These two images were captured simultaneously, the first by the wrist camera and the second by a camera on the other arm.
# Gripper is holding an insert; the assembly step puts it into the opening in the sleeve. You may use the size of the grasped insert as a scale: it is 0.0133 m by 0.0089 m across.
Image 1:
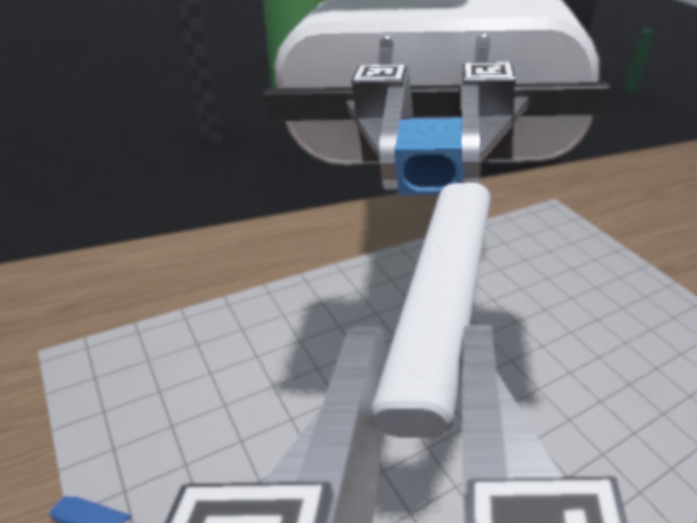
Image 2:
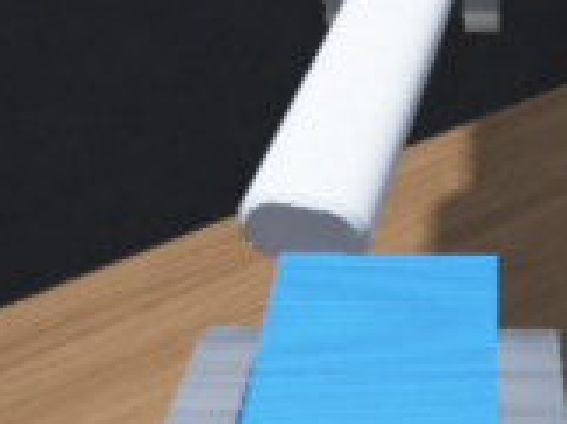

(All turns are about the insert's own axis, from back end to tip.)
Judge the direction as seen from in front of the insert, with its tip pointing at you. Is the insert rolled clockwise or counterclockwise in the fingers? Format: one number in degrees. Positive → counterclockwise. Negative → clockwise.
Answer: -7
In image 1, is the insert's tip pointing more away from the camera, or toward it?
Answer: Away
